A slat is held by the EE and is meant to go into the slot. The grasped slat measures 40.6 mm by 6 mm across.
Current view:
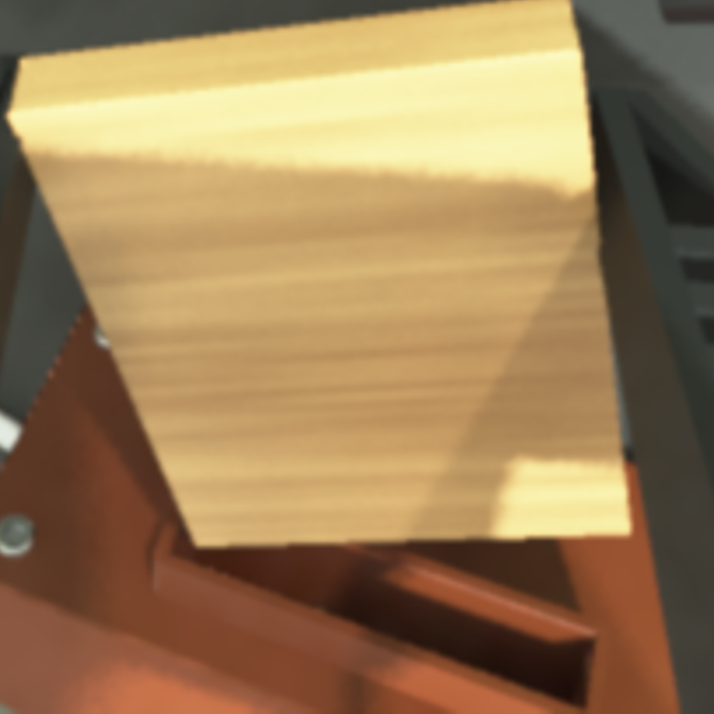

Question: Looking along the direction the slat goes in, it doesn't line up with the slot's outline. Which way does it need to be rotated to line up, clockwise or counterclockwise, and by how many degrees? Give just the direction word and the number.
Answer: clockwise 16

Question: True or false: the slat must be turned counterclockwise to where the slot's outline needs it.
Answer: False

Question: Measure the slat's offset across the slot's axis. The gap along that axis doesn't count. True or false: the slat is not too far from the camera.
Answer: False

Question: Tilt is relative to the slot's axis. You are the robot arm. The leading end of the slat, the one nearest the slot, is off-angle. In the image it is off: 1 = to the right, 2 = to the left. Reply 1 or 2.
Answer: 1

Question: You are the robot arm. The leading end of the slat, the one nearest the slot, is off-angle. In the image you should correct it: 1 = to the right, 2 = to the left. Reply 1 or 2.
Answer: 2

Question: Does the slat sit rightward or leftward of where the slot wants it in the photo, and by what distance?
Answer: Rightward, 1.7 mm

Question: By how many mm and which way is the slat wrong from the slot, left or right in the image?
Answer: 1.7 mm right

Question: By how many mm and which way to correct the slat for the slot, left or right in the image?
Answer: 1.7 mm left
